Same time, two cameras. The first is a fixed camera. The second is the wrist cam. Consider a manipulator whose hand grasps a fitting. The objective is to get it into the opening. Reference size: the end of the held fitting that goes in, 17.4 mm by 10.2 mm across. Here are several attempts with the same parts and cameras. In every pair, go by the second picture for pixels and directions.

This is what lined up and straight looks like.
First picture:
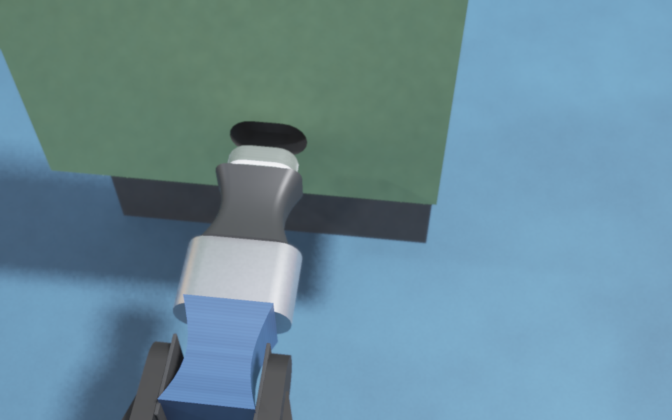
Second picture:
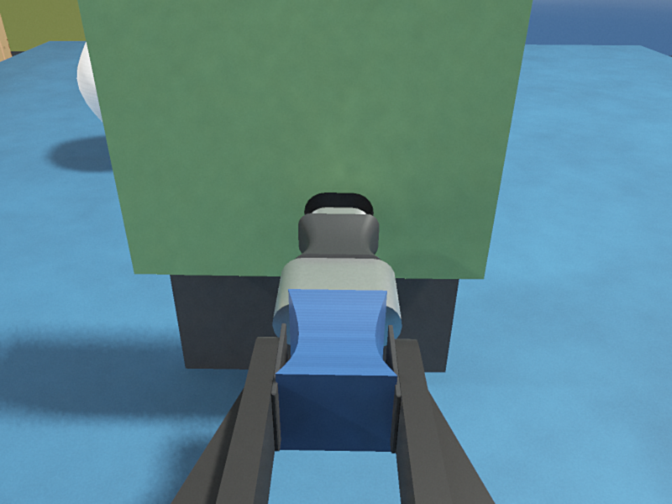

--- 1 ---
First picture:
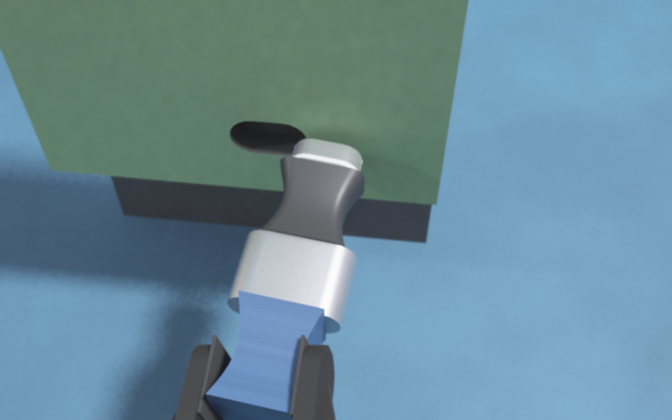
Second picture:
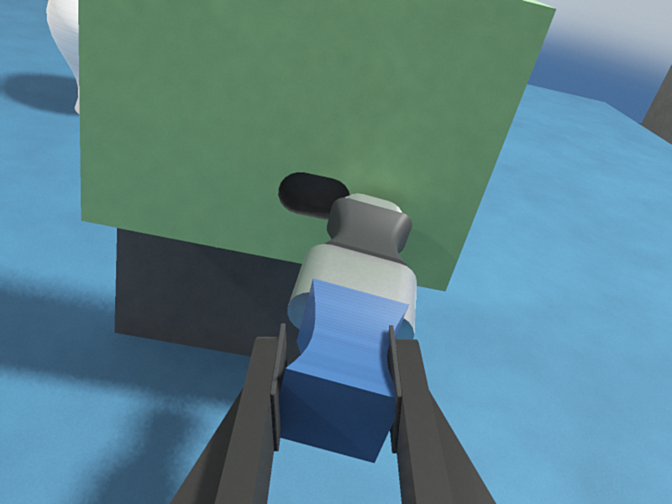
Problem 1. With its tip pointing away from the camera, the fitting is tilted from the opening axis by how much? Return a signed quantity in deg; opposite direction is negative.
-4

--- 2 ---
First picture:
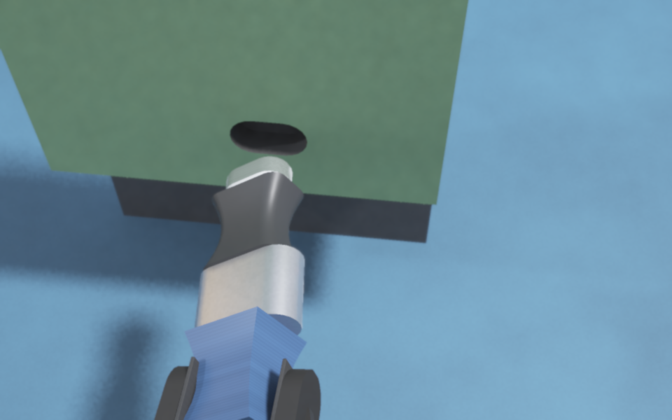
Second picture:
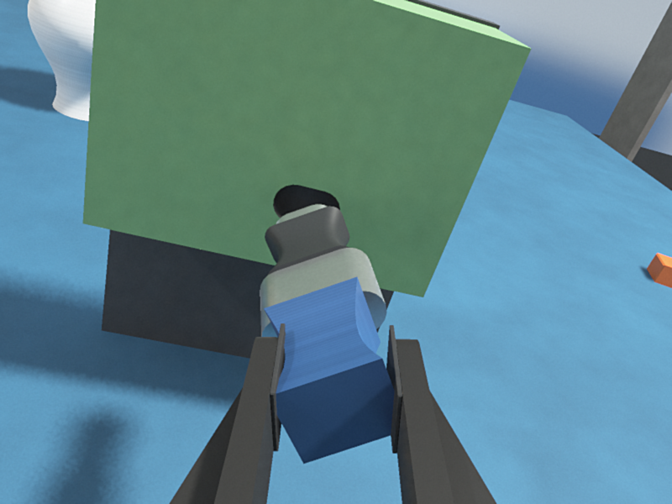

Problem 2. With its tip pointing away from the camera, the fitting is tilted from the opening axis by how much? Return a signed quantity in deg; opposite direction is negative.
0
